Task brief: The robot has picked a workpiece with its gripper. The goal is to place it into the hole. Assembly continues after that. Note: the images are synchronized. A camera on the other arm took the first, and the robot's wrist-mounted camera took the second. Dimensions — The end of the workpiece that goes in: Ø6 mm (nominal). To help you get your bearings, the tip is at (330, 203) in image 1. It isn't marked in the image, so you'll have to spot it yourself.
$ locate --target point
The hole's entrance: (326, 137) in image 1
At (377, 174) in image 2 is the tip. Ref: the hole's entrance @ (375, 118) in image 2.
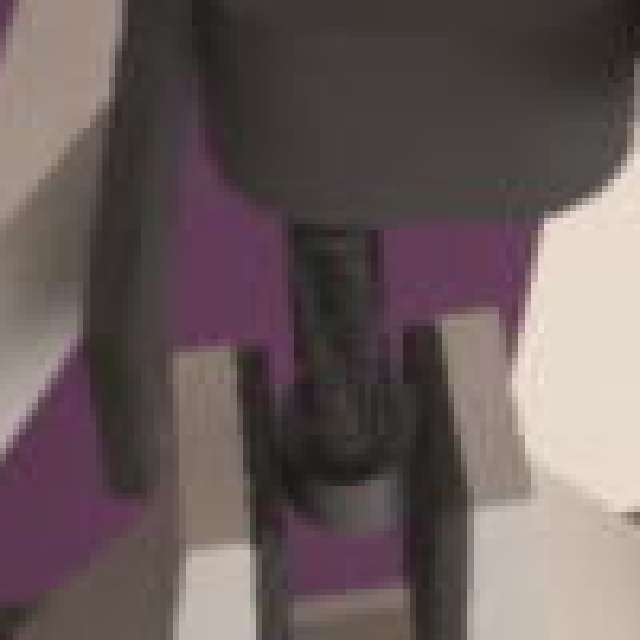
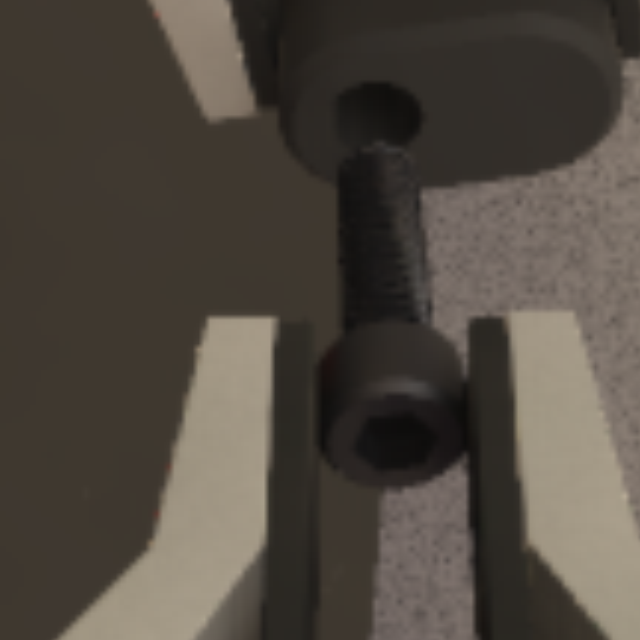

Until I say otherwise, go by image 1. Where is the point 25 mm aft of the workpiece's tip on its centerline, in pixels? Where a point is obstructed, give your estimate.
(352, 470)
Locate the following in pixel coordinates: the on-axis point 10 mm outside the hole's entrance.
(331, 249)
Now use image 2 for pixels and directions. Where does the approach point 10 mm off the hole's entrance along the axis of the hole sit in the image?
(378, 211)
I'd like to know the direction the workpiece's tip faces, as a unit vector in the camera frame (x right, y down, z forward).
[-0.05, -0.52, 0.85]
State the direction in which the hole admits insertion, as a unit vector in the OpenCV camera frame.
[-0.03, -0.55, 0.83]
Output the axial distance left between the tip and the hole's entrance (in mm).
6 mm
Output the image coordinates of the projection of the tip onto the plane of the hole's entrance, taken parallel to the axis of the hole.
(376, 119)
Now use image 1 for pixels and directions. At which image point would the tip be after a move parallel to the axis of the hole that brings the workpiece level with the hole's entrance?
(327, 135)
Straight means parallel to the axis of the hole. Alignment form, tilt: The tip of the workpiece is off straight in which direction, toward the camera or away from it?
The tip is off straight by 2° away from the camera.
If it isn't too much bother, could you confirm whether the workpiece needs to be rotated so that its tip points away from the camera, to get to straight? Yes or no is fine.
No
